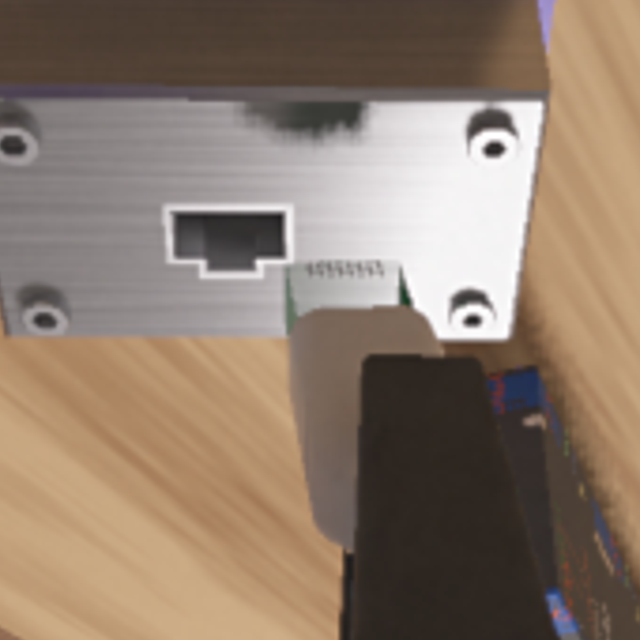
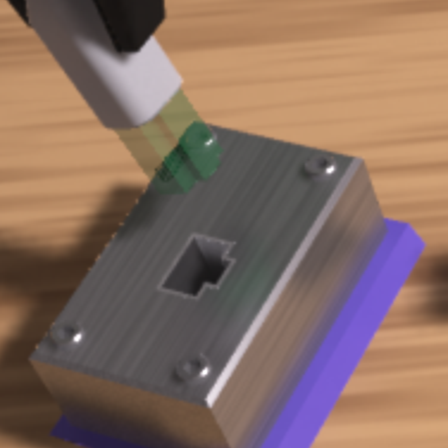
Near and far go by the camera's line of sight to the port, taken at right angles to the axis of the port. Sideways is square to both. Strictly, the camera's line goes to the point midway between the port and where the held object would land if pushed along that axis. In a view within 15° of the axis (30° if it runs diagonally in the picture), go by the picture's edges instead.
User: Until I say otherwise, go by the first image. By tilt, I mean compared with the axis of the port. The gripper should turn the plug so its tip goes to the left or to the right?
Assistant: So the tip goes to the right.
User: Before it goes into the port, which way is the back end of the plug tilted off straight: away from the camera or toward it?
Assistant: The back end is tilted 20.0° toward the camera.
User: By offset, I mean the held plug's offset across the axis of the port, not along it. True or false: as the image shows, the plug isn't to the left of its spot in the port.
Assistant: True
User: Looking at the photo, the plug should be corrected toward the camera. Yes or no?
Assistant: No
